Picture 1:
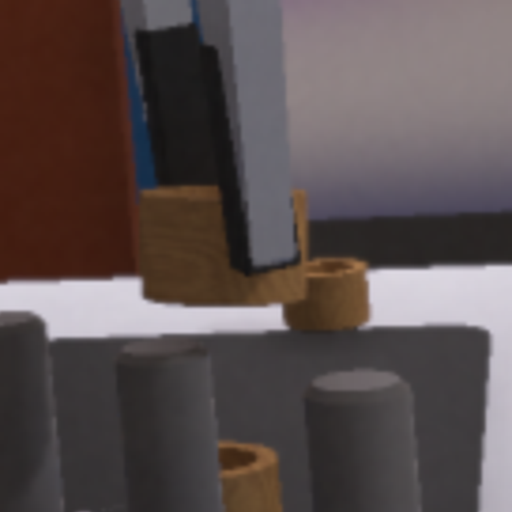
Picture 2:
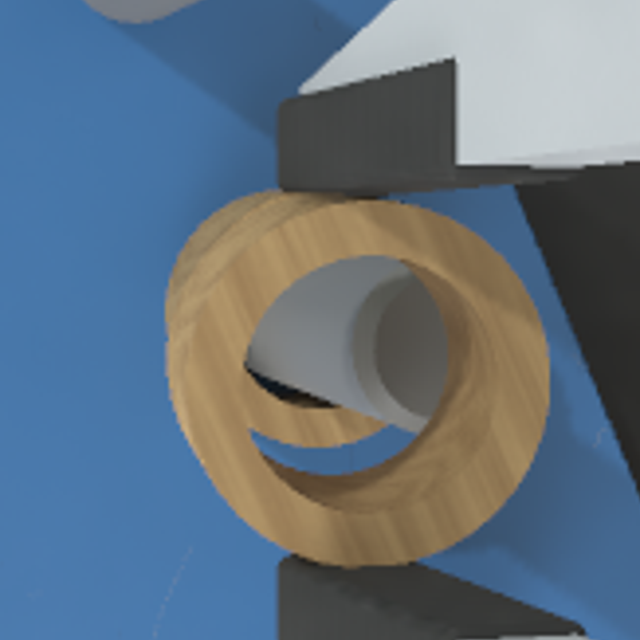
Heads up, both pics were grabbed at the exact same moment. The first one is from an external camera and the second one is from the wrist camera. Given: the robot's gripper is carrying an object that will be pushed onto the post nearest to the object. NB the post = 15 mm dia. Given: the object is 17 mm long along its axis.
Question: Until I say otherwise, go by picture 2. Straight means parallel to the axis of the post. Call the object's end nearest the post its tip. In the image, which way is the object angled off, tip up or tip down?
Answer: Tip up
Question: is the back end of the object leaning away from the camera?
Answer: no
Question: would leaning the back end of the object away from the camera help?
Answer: yes
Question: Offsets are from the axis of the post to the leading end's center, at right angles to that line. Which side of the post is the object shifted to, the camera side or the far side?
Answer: The camera side, 11 mm.
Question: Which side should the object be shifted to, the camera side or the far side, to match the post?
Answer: The far side, 11 mm.
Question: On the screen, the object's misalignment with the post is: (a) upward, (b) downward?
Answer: (b) downward
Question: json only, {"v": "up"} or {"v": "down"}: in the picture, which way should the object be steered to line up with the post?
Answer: {"v": "up"}
